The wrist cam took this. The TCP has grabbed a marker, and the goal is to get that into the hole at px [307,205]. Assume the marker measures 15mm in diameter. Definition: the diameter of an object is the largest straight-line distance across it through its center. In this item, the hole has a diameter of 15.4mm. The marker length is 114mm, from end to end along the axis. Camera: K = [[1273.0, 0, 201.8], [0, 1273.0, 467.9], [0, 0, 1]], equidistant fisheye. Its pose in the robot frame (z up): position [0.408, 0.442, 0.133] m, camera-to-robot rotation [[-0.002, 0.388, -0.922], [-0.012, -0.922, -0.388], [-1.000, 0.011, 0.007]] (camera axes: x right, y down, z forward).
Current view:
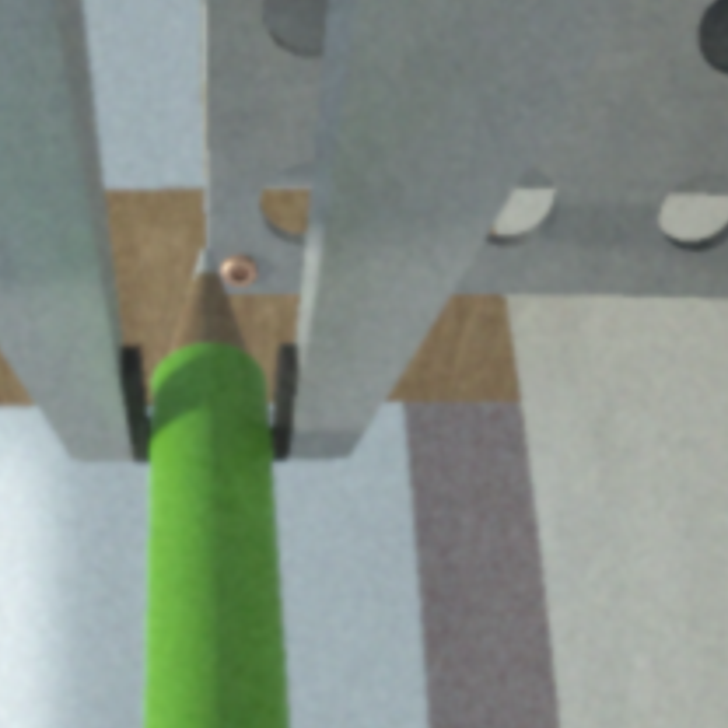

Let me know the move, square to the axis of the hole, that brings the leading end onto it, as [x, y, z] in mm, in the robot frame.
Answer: [-0.4, -1.2, -16.1]
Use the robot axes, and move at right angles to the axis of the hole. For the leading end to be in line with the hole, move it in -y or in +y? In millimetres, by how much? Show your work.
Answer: Move right ≈ 16.0 mm, along [0.03, 0.07, -1.00]
Move away from the camera ≈ 2.4 mm, along [-0.34, -0.94, -0.07]
y: 16.0 × 0.07 + 2.4 × -0.94 = -1.1 mm
Answer: 1.1 mm -y
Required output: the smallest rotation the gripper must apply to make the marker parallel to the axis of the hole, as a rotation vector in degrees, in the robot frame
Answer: [0, 0, 2]
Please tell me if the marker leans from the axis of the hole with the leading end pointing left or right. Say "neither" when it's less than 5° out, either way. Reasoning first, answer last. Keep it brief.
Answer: Leading end at [206, 253]
50 mm back along its center line: [212, 495]
If it were straight, that would be at [208, 486]
The difference has a component of 2.6 px right
At about 8.47 px/mm, that's 2.6 / 8.47 = 0.3 mm
Its rear end leans asin(0.3 / 50) = 0° that way
Answer: neither
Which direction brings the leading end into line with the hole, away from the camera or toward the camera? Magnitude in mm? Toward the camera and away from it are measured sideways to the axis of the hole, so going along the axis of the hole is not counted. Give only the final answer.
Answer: 2.4 mm away
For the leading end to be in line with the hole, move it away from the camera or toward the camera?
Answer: Away
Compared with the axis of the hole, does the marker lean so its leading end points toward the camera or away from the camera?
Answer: Toward
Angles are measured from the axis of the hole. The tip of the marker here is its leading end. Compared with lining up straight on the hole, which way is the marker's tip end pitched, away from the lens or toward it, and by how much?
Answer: Toward the lens, 2°
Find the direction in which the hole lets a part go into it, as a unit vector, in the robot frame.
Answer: [-0.94, 0.34, 0.00]
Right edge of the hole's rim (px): [356, 202]
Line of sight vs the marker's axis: 35°
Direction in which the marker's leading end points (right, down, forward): [-0.01, -0.70, 0.71]
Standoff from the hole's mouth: 15.8 mm
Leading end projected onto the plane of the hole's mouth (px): [206, 198]
